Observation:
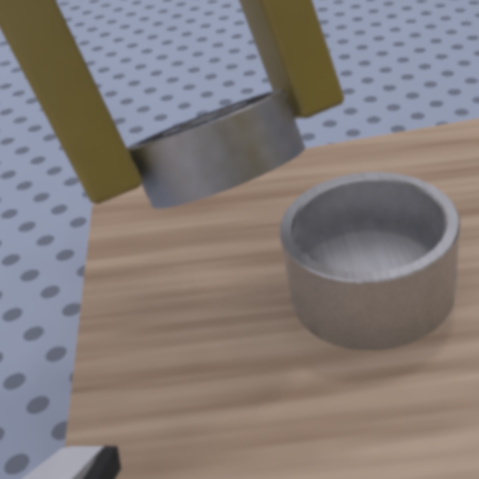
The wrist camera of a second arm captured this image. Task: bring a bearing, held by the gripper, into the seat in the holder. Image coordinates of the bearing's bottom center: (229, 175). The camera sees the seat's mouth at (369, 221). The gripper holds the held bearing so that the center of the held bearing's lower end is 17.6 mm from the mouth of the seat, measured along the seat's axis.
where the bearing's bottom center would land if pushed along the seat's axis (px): (242, 234)
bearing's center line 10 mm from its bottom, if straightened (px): (220, 137)
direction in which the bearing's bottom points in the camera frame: [0.32, 0.86, 0.40]
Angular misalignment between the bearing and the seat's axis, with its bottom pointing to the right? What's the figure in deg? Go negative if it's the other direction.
12.5
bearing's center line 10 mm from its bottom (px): (211, 134)
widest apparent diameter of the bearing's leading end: 164 px
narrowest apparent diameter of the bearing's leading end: 24 px
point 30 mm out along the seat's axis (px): (362, 113)
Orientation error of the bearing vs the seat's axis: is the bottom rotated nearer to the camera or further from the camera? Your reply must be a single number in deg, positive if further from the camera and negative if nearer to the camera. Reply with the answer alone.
-21.9
